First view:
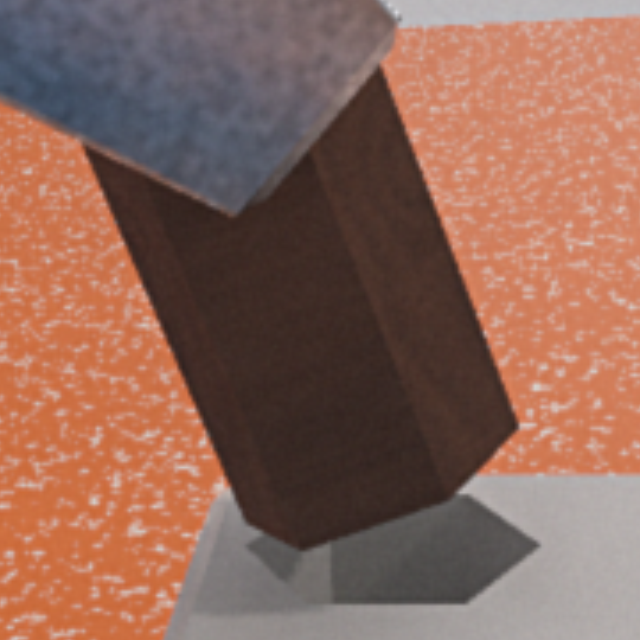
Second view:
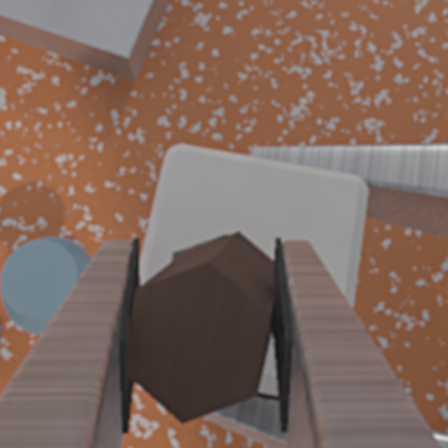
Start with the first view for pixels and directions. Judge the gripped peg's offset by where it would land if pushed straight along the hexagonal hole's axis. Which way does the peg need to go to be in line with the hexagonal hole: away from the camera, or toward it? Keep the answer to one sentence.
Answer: It needs to go away from the camera.

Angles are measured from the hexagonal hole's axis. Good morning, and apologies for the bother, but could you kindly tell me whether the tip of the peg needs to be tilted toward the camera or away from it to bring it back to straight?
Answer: Away

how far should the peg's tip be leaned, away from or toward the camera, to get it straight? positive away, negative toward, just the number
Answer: +2°

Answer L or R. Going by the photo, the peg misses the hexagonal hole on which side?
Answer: L

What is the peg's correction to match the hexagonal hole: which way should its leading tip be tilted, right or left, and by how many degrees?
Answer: Left, 20 degrees
